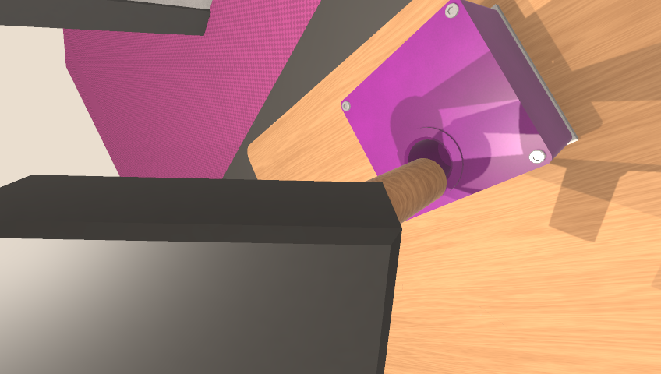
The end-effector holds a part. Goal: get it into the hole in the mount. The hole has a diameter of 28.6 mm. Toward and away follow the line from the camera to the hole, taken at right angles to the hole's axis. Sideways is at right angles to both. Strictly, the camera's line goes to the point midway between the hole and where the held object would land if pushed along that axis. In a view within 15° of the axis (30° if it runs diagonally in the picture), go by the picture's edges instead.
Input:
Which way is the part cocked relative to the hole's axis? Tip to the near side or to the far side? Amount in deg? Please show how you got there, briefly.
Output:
If it were straight, the part would be seen about 32° from end-on
It's seen about 30° from end-on
Its back end leans 32 - 30 = 2° to the near side, so its tip points to the far side
=> far side, 2°
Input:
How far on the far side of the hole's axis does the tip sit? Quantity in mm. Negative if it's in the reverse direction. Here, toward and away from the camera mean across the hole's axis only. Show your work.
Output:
Tip at [424, 180], hole at [427, 162]
Gap along the axis ≈ 2.2 mm
Pushed straight in, it lands at [426, 179]
Its miss has a component of 8.4 px to the far side
Scale that way ≈ 1.42 px/mm
Offset = 8.4 / 1.42 = 5.9 mm
=> 5.9
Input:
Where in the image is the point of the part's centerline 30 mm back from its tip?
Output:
[400, 193]
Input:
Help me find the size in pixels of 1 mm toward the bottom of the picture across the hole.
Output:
1.6
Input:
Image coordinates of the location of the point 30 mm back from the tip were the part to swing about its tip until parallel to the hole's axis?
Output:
[399, 193]
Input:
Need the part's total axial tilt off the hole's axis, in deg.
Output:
1°
